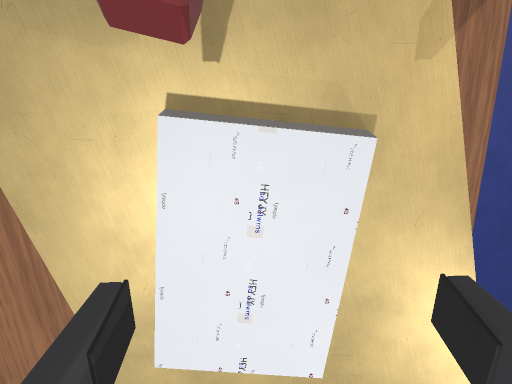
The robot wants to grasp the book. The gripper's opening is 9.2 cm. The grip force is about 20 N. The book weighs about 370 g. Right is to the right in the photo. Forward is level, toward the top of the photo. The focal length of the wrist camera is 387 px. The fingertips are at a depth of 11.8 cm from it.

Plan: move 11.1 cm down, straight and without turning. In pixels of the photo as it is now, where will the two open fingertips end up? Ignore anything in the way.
(186, 178) and (348, 175)

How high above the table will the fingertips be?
2.8 cm

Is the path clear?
Yes
